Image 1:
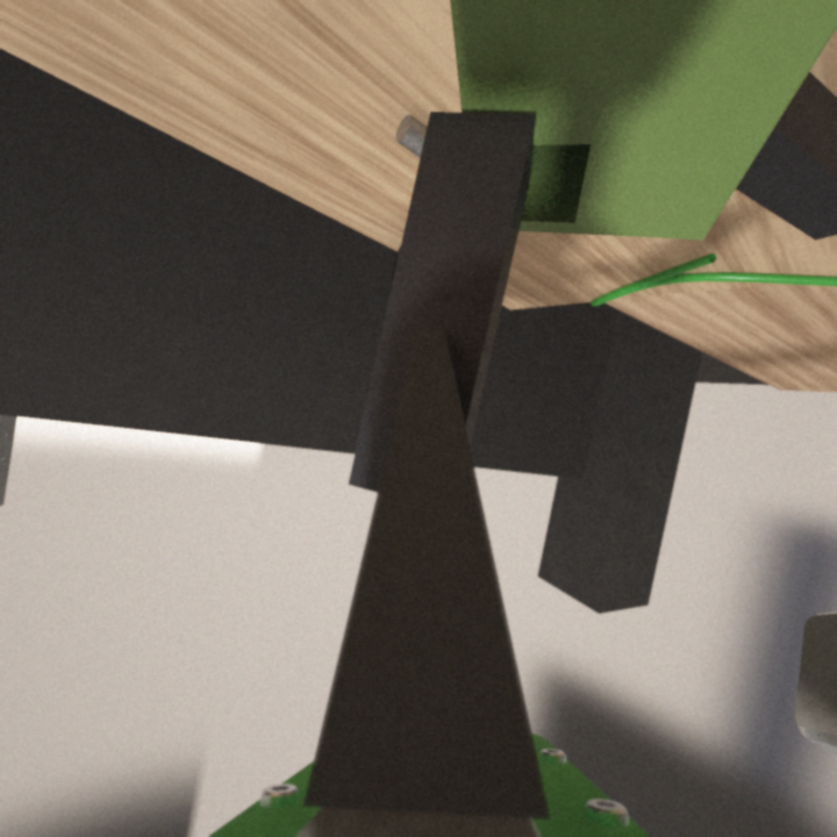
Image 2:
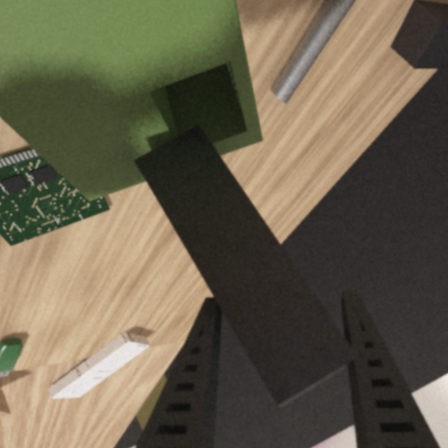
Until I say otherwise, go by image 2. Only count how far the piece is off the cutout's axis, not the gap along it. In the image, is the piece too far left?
Yes
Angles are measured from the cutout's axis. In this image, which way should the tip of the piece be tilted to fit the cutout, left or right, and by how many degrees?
Right, 15.6 degrees
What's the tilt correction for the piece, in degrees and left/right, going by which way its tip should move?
15.6° right
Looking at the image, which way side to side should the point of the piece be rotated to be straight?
Right
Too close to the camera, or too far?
Too far.
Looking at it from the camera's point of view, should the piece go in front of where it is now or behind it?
front
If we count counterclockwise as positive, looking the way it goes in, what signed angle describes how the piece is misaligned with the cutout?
-3.5°
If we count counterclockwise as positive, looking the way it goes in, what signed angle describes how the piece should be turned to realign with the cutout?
3.5°
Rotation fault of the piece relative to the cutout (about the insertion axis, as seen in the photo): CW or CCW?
CW
